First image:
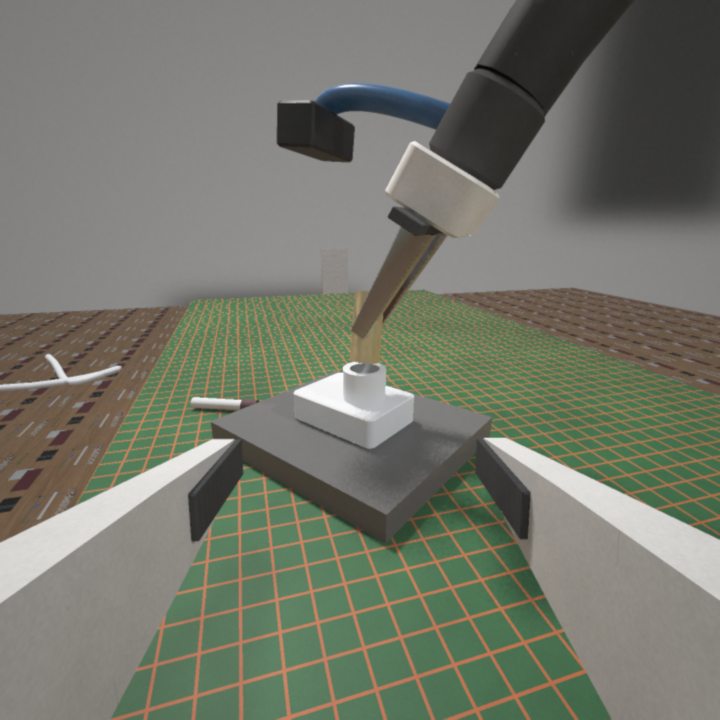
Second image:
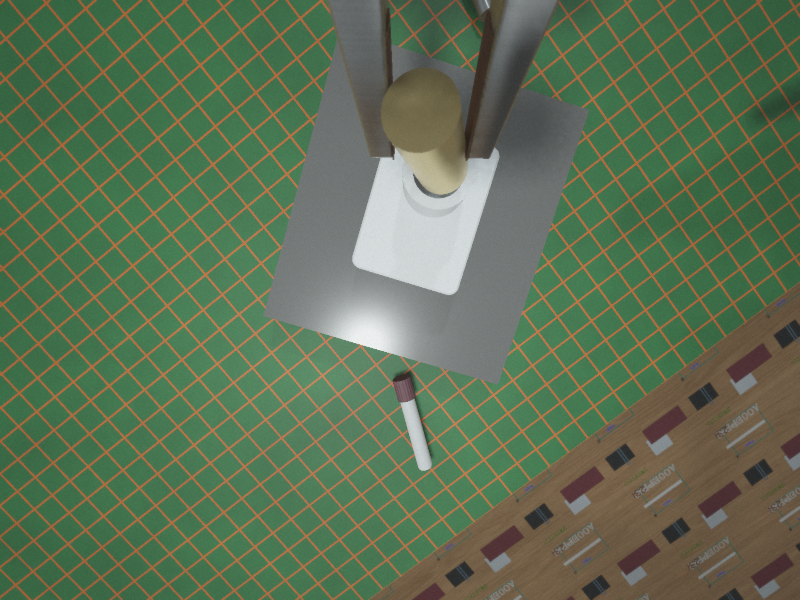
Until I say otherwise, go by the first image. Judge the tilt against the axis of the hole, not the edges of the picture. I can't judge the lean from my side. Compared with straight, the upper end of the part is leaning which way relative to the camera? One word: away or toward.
away

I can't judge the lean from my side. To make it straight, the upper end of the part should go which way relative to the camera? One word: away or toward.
toward

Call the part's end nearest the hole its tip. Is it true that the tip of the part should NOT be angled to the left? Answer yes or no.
yes

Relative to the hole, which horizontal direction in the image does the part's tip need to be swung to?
Right

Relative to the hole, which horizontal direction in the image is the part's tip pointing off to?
Left

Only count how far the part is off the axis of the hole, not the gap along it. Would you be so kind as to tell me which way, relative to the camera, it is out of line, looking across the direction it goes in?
Toward the camera

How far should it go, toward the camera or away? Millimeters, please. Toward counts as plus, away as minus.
-1 mm
